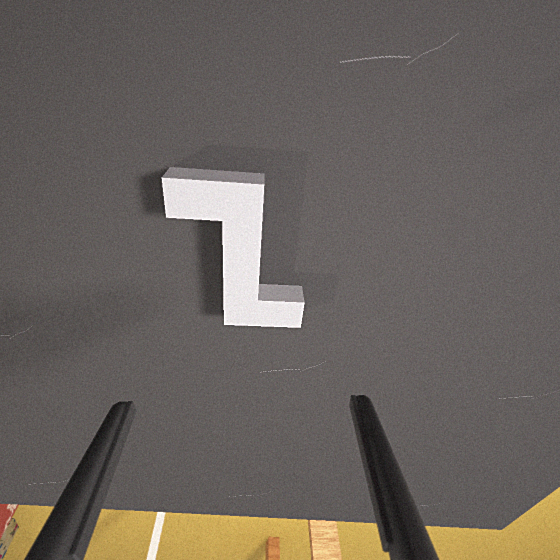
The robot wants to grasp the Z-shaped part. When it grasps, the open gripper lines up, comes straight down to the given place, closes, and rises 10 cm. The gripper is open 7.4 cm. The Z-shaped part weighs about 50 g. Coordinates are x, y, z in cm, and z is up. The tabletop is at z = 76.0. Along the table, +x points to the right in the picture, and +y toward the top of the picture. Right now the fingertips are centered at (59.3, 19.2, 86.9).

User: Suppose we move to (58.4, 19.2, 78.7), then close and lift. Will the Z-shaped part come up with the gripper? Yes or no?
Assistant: No

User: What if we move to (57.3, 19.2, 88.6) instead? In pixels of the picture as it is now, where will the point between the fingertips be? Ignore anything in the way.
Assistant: (174, 452)

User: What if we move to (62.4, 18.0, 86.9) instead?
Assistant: (331, 419)

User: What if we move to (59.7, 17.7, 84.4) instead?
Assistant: (259, 373)

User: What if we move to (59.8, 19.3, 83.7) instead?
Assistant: (260, 334)
